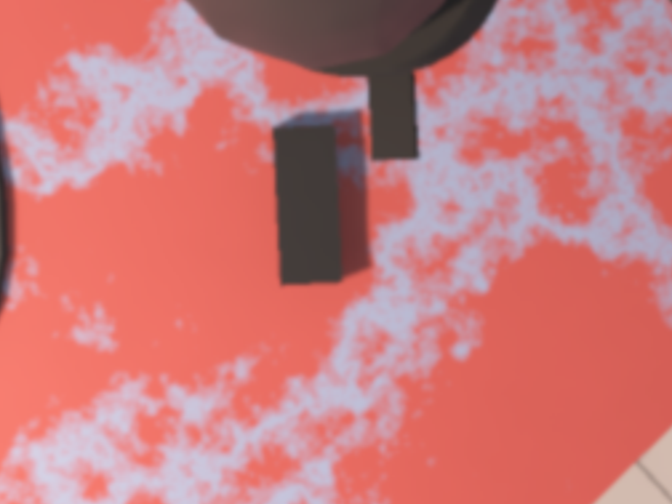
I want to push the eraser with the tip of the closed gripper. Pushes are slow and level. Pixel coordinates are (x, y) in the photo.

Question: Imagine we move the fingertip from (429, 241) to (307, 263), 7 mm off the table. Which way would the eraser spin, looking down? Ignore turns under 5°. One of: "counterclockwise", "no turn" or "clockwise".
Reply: clockwise

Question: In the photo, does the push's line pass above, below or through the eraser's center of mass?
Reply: Below it
